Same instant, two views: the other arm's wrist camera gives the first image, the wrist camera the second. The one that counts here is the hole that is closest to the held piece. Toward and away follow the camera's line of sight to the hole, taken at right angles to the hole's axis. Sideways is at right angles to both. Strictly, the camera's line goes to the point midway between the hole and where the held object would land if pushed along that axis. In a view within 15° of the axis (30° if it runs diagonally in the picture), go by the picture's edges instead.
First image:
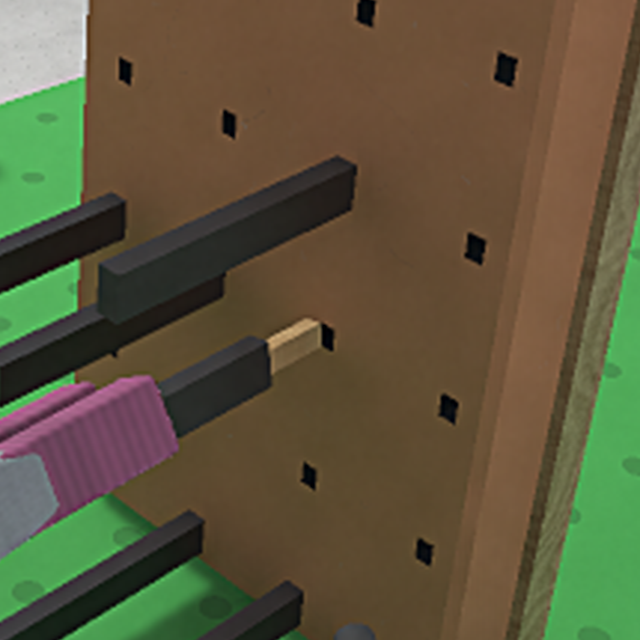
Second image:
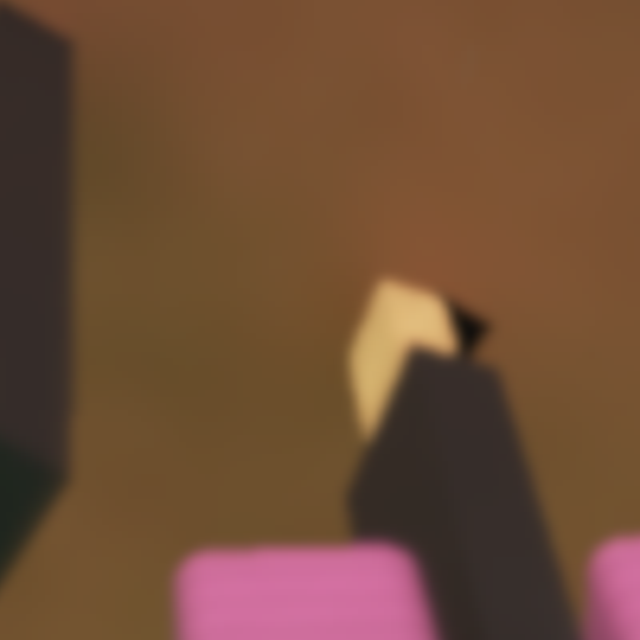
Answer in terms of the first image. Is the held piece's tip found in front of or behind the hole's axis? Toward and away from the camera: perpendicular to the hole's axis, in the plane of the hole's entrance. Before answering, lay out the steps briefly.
The first image: tip at (314, 332), hole at (326, 336)
The second image: tip at (395, 327), hole at (438, 345)
Let g be the gap along the axis, d the offset away from the first image's camera, and s the offset downward in the first image
s ≈ -1.5 mm
In the first image it looks 1.2 mm out along the axis: 0.75 g + 0.66 d = 1.2
In the second image it looks -1.6 mm across the axis (right is positive): -1.0 d = -1.6
Solving: g = 0.2 mm, d = 1.6 mm
=> behind
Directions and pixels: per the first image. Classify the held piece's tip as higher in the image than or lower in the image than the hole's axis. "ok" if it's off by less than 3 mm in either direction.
ok
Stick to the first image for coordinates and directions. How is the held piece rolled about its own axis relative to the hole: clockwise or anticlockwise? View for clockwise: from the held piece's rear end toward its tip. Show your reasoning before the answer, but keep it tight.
Across its tip, its midline runs from (313, 320) to (315, 343)
Matched to the hole, that would run from (315, 321) to (313, 342)
So it's rolled about 12° anticlockwise
=> anticlockwise
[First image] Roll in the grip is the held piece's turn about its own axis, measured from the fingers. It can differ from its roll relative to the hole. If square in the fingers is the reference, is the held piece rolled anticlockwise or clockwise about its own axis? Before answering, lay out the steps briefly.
Across its tip, its midline runs from (313, 320) to (315, 343)
Square in the fingers, that would run from (310, 320) to (318, 344)
So it's rolled about 21° clockwise
=> clockwise
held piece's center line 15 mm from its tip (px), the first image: (246, 368)
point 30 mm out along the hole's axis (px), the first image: (184, 413)
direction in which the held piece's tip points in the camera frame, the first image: [0.74, -0.31, 0.60]
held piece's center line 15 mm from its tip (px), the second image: (428, 464)
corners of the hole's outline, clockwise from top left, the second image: (436, 292), (493, 325), (441, 398), (384, 366)
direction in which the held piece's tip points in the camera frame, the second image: [0.06, -0.38, 0.92]
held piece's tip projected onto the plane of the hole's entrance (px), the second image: (394, 326)
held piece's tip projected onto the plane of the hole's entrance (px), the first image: (315, 331)
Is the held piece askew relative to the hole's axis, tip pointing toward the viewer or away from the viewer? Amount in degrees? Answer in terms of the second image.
0°
